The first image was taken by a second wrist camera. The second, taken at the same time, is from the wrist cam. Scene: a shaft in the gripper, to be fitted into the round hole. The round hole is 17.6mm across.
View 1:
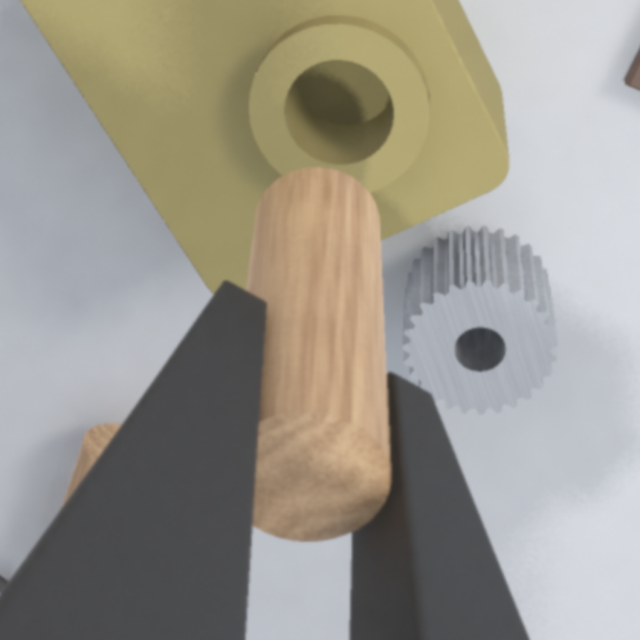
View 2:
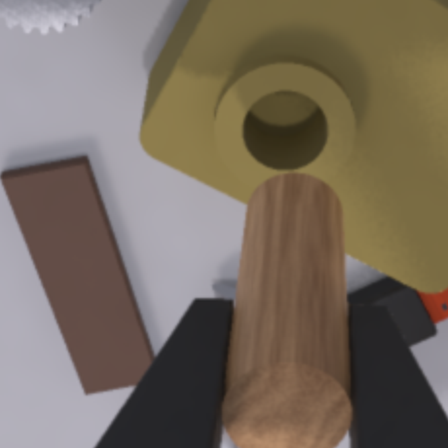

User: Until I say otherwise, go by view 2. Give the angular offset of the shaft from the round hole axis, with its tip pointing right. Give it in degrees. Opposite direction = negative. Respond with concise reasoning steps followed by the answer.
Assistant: Tip at (294, 217)
50 mm back along its center line: (287, 390)
If it were straight, that would be at (314, 391)
The difference has a component of 26.5 px left
At about 7.43 px/mm, that's 26.5 / 7.43 = 3.6 mm
Its back end leans asin(3.6 / 50) = 4° that way, so its tip points right
Answer: 4

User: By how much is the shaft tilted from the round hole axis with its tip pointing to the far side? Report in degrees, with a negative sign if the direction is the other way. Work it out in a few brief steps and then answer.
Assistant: Tip at (294, 217)
50 mm back along its center line: (287, 390)
If it were straight, that would be at (314, 391)
The difference has a component of 3.4 px to the near side
At about 5.88 px/mm, that's 3.4 / 5.88 = 0.6 mm
Its back end leans asin(0.6 / 50) = 1° that way, so its tip points to the far side
Answer: 1

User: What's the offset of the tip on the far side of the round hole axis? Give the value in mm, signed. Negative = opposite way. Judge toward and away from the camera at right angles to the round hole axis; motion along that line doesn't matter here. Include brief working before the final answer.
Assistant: View 2: tip at (294, 217), round hole at (285, 131)
View 1: tip at (317, 224), round hole at (339, 113)
Let g be the gap along the axis, d the offset away from view 2's camera, and s the offset to the right in view 2
s ≈ -0.1 mm
In view 2 it looks 14.7 mm out along the axis: 0.4 g + 0.92 d = 14.7
In view 1 it looks 15.1 mm out along the axis: 0.36 g - 0.9 d - 0.25 s = 15.1
Solving: g = 39.2 mm, d = -1.1 mm
Answer: -1.1

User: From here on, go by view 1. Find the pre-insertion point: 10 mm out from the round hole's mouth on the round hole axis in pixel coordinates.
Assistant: (334, 136)

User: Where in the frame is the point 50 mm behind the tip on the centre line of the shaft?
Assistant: (308, 447)

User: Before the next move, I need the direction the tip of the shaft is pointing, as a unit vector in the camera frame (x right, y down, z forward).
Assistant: [-0.04, -0.56, 0.83]

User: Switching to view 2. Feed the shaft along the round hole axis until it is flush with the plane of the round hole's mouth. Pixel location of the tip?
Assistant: (284, 126)

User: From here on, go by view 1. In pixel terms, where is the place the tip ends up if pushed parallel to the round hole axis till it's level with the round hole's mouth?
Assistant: (336, 119)
